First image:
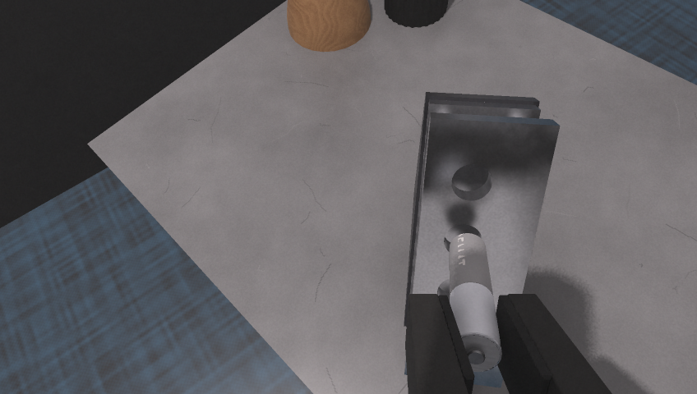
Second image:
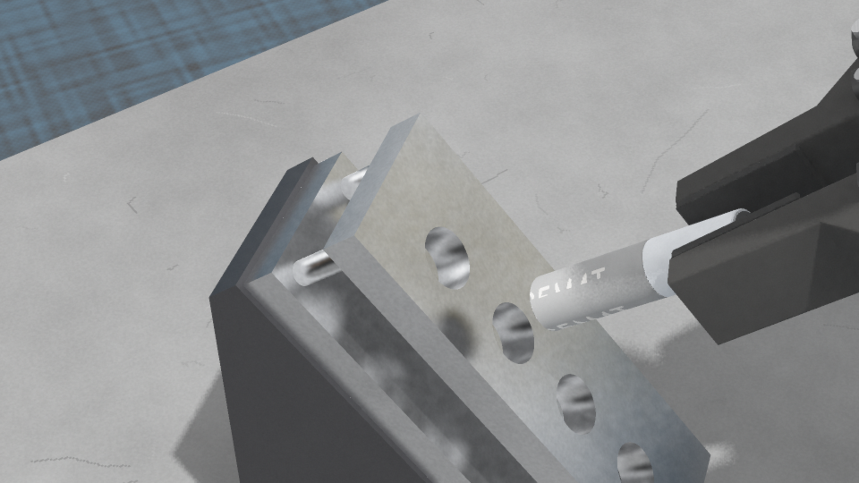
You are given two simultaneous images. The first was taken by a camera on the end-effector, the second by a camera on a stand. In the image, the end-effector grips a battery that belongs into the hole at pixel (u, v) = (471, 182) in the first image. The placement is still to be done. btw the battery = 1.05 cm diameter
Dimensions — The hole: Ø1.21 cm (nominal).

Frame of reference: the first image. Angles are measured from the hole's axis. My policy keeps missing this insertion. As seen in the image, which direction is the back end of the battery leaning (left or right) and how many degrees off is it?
Left, 3 degrees

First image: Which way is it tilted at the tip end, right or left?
right

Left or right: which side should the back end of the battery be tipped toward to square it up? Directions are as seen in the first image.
Right

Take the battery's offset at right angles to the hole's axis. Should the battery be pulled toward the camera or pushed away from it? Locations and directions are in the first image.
pulled

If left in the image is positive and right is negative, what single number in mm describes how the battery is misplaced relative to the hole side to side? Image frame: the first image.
+5.6 mm

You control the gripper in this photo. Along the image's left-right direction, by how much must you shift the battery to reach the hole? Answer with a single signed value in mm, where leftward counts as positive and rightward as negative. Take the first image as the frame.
-5.6 mm

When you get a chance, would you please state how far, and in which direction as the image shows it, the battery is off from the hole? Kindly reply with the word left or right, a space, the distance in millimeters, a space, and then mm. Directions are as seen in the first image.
left 5.6 mm
